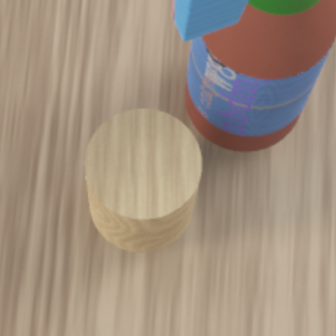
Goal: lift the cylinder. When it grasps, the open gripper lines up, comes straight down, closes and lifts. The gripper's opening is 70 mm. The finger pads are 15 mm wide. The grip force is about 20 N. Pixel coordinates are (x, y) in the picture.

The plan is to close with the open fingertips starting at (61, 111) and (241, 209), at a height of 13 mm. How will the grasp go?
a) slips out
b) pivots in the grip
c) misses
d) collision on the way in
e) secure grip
e
